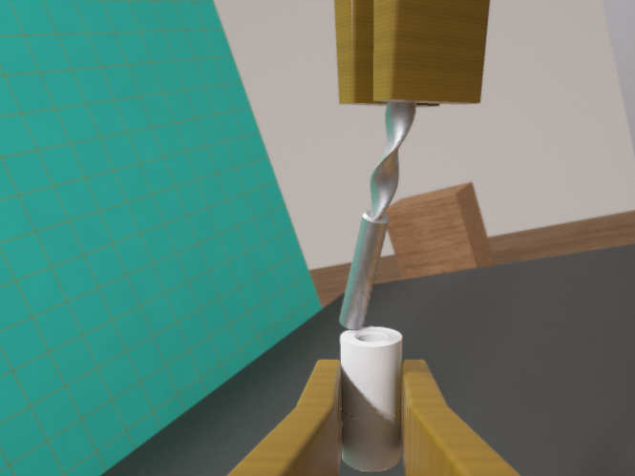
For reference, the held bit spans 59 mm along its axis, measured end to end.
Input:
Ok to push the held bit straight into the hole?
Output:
No. Tilt the held bit's rear end 12° left and 17° away from the camera, pivoting on its leading end. Shift the held bit 4.4 mm right and 5.7 mm towards the camera. Then slide it straight in.
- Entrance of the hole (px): (371, 336)
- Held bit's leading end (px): (350, 324)
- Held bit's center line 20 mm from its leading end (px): (369, 243)
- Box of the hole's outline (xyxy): [357, 331, 385, 341]
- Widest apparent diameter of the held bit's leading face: 20 px
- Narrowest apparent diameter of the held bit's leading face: 11 px
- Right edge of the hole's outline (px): (385, 336)
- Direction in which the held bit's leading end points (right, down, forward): [-0.20, 0.86, 0.47]

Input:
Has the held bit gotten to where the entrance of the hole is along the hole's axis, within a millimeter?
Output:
Yes
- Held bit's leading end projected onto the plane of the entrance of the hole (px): (350, 328)
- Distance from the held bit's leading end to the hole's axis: 7.2 mm
